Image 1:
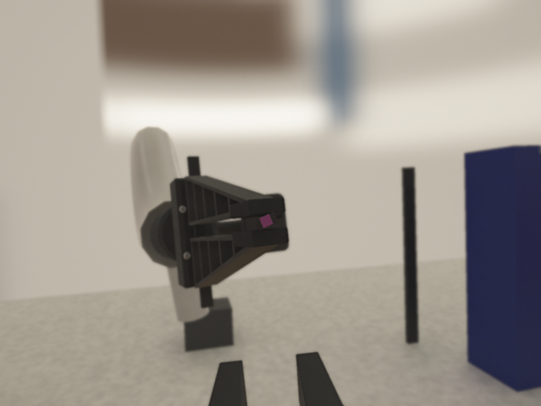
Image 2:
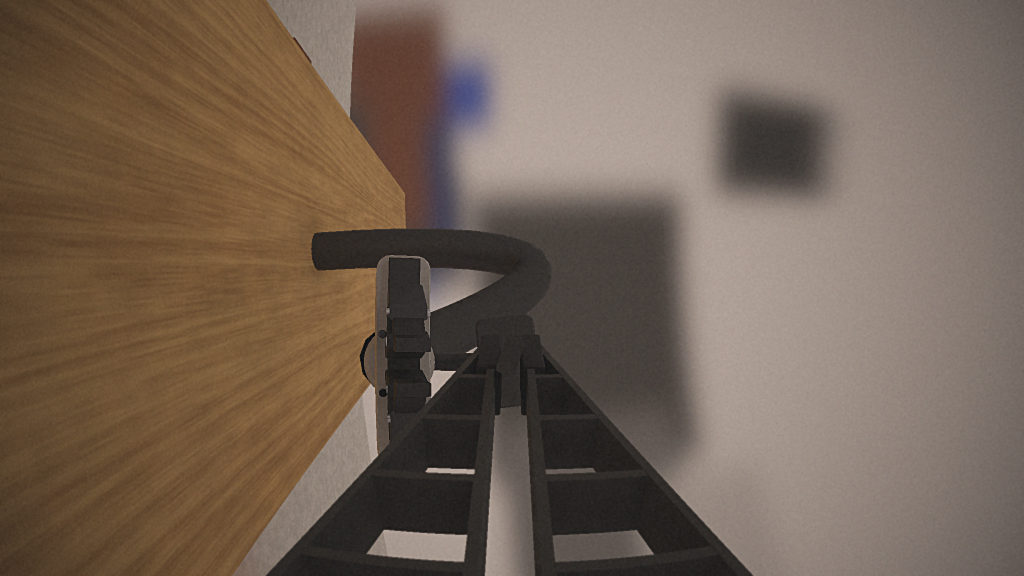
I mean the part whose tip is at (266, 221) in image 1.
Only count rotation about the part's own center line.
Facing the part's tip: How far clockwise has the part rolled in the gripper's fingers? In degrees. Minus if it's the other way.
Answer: -18

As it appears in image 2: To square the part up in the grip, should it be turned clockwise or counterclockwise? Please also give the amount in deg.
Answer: counterclockwise, 18 deg

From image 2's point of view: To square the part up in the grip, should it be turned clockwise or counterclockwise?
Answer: counterclockwise

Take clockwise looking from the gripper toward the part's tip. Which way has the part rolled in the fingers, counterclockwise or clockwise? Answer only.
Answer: clockwise
